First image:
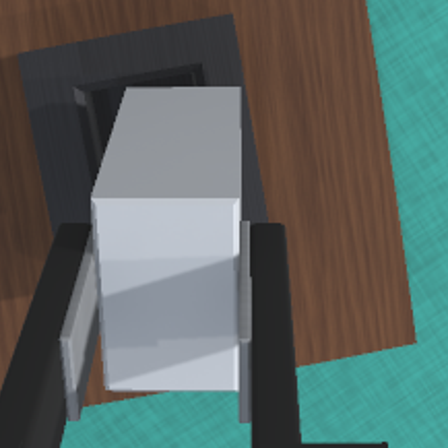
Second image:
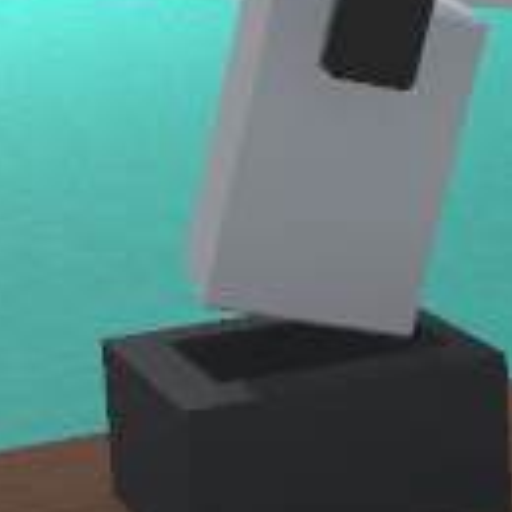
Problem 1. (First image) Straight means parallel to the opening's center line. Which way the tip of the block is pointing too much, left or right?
It points too much to the right.
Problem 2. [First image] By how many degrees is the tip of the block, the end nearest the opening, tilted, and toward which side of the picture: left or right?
5° to the right
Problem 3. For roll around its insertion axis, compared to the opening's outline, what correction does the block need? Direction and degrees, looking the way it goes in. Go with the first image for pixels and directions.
Counterclockwise 9°
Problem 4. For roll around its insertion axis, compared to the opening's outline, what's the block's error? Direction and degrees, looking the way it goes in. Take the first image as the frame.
Clockwise 9°
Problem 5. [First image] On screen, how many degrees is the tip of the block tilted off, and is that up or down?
15°, up
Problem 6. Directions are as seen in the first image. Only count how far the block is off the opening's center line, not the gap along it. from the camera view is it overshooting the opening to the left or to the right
to the right
